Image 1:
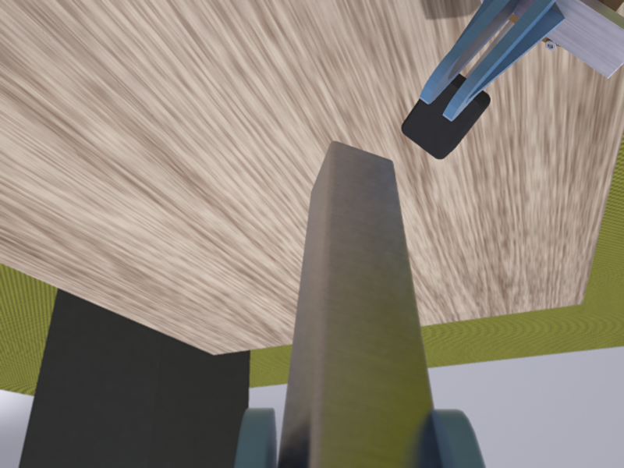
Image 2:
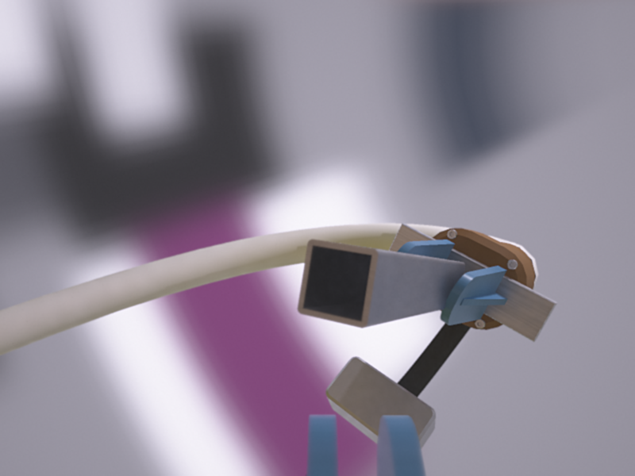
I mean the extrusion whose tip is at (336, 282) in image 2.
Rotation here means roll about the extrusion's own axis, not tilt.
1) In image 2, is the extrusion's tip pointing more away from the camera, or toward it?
toward

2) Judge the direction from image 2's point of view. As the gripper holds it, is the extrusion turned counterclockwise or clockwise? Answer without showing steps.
counterclockwise

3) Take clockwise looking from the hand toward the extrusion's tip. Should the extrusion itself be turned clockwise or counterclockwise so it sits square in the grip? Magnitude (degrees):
counterclockwise, 19°

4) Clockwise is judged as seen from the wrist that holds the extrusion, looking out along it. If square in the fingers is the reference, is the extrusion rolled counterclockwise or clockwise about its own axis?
clockwise

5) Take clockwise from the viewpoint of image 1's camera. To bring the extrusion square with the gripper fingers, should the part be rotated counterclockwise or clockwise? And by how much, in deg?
counterclockwise, 19°
